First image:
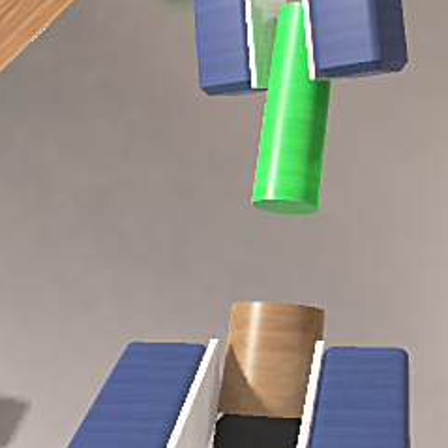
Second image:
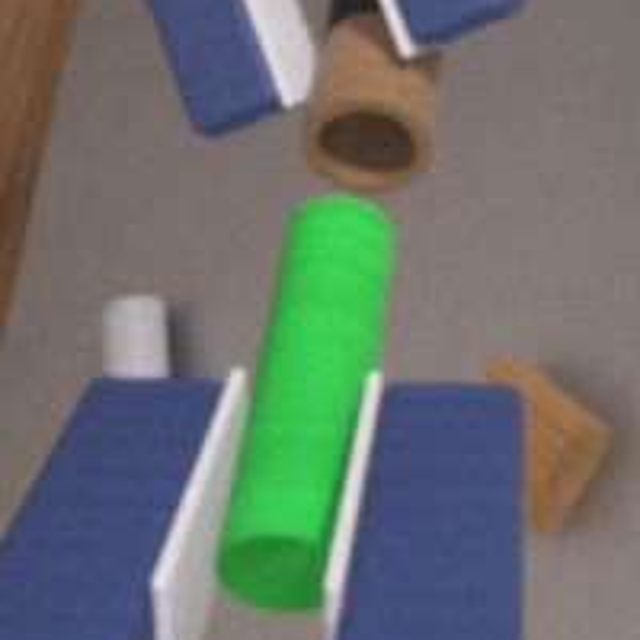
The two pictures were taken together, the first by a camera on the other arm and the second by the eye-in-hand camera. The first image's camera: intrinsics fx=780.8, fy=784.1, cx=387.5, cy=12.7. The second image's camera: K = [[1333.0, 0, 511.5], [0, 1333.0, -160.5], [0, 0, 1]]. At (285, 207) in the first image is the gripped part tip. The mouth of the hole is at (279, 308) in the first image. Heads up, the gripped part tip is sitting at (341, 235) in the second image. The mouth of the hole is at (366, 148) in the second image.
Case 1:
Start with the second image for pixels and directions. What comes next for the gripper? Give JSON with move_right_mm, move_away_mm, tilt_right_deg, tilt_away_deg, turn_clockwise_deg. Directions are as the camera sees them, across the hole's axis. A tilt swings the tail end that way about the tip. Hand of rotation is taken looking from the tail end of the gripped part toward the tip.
{"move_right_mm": 1.3, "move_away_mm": 2.6, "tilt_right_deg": 0, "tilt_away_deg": 0, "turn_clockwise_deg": 0}
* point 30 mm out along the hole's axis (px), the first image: (299, 132)
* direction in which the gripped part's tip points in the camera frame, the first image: [-0.06, 0.89, -0.45]
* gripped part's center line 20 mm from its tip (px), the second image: (312, 399)
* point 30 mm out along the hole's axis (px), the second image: (332, 365)
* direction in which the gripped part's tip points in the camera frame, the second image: [0.02, -0.52, 0.85]
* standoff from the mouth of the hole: 15.9 mm
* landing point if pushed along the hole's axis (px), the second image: (358, 130)
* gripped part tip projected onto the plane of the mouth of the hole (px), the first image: (273, 305)
